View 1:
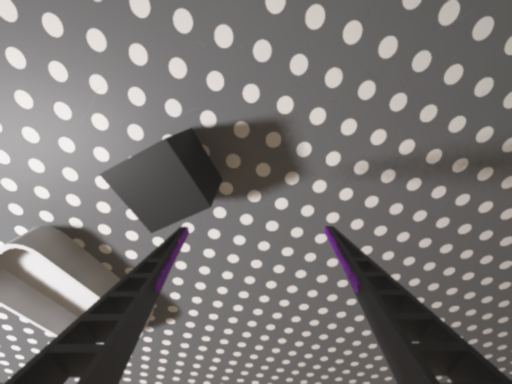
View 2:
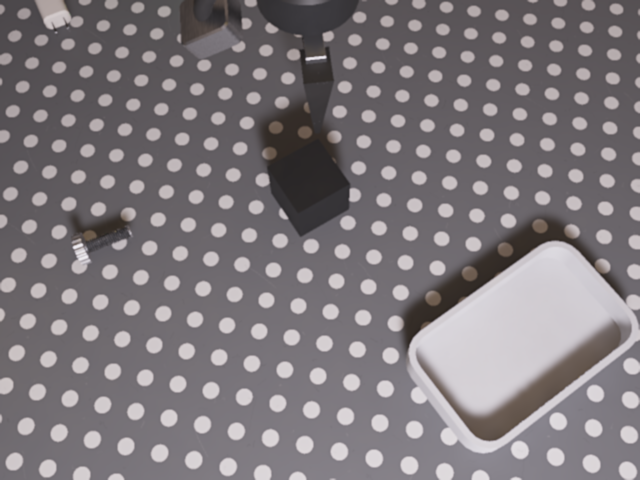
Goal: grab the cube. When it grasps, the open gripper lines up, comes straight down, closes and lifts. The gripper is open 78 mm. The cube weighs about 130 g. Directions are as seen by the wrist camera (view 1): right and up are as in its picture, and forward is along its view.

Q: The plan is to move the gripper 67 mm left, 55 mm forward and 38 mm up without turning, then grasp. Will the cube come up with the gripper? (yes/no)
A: yes
